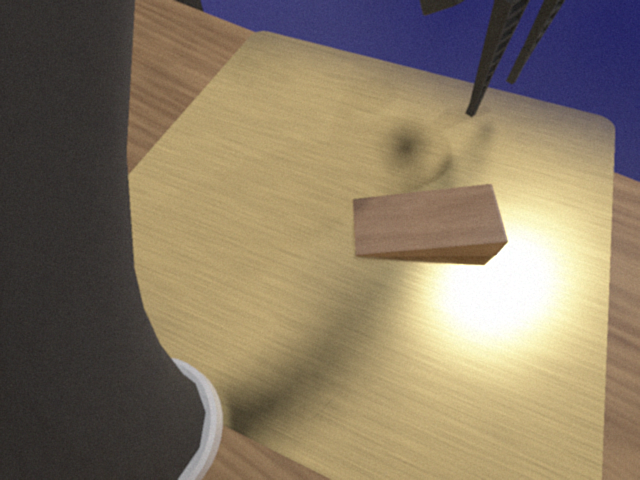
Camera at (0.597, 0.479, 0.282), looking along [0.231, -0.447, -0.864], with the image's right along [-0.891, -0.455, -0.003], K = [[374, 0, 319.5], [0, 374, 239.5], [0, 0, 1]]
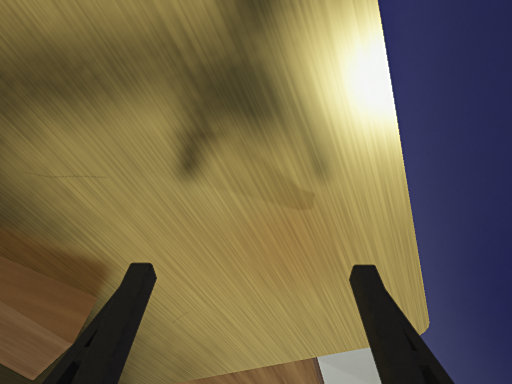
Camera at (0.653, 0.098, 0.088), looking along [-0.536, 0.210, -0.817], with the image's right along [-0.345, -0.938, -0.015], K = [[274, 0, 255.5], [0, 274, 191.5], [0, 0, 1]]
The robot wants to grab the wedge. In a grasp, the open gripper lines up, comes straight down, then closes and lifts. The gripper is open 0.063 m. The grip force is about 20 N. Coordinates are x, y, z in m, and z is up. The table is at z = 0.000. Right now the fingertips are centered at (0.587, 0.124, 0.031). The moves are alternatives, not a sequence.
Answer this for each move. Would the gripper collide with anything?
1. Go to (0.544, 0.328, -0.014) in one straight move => Yes
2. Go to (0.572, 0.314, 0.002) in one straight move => Yes
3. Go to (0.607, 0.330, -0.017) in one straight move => Yes
